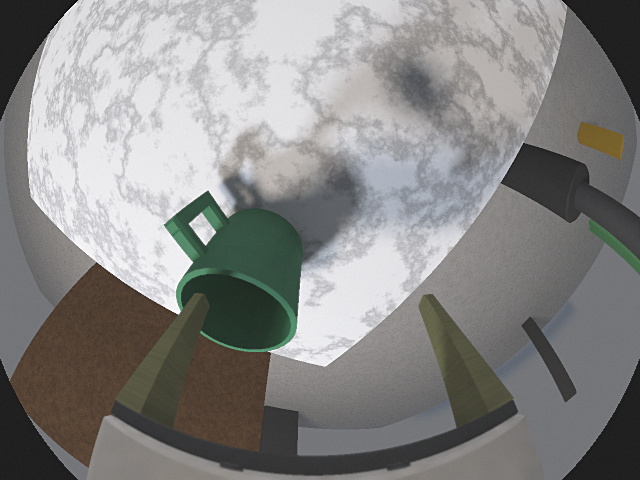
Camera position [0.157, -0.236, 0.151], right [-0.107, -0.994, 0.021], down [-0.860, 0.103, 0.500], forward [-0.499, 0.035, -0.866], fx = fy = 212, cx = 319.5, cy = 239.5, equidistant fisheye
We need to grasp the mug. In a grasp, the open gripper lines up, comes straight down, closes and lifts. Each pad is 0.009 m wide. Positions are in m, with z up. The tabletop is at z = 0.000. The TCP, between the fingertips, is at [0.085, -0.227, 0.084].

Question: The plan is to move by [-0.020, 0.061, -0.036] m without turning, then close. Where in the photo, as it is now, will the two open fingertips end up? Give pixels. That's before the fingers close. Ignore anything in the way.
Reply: [172, 284] and [306, 293]

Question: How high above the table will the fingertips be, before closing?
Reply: 0.048 m

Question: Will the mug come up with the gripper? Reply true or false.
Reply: true

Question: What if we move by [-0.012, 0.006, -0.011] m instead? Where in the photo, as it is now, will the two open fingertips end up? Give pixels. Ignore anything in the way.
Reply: [213, 301] and [401, 302]

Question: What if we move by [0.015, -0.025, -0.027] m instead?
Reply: [256, 240] and [444, 241]

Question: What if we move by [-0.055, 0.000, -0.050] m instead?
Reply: [257, 303] and [386, 303]

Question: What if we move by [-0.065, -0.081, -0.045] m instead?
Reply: [358, 308] and [464, 298]
